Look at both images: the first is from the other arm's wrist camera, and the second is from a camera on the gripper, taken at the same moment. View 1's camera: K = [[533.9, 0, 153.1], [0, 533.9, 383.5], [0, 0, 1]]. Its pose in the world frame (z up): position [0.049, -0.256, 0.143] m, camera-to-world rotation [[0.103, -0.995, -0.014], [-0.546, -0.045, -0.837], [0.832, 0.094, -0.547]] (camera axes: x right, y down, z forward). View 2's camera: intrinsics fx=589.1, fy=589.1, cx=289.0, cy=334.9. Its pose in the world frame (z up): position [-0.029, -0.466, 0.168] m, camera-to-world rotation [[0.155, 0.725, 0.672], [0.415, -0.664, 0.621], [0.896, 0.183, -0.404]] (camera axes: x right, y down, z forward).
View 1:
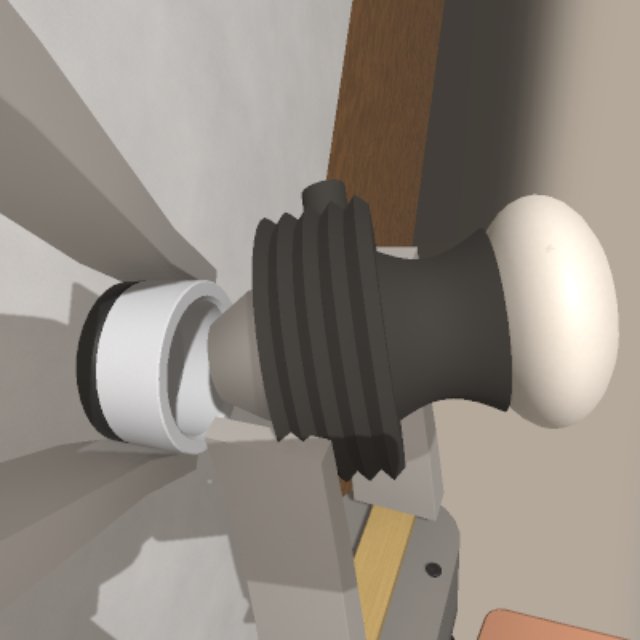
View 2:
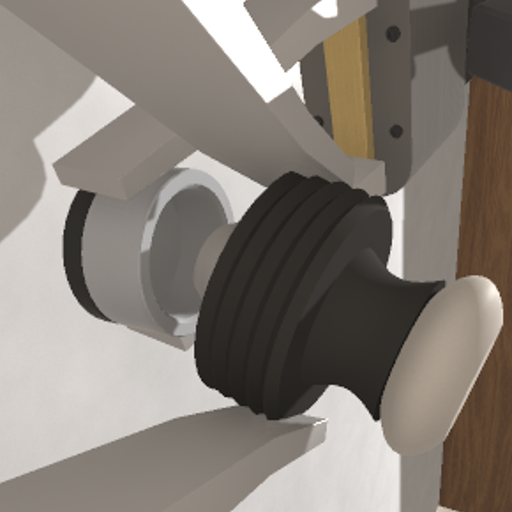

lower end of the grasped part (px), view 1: (221, 361)
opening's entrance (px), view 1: (205, 368)
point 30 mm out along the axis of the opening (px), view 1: (331, 379)
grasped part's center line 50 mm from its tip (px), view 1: (467, 324)
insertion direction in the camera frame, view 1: [-0.83, -0.09, 0.55]
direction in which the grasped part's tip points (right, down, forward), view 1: [-0.90, 0.13, 0.42]
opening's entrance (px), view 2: (193, 255)
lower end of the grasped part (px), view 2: (216, 259)
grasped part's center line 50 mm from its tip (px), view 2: (395, 344)
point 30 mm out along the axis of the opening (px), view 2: (301, 271)
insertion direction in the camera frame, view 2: [-0.90, -0.18, 0.40]
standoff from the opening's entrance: 5.1 mm
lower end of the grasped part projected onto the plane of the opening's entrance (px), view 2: (200, 256)
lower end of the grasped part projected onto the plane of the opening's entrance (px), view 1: (202, 359)
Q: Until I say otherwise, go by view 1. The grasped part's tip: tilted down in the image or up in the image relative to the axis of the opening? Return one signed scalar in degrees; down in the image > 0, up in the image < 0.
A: 13
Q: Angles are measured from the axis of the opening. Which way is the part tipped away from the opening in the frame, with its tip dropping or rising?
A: dropping
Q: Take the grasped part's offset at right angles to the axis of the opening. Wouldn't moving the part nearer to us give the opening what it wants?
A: No
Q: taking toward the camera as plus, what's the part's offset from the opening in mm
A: +2.0 mm
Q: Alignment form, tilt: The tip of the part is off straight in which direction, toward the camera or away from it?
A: The tip is off straight by 8° toward the camera.
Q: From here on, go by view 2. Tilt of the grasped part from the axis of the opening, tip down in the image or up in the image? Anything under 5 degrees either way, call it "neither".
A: up
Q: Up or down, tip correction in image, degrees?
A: Down 15°
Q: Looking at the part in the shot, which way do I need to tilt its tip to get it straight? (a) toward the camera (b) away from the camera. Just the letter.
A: b
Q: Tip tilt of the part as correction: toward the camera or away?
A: As correction, the tip should be tilted 3° away from the camera.
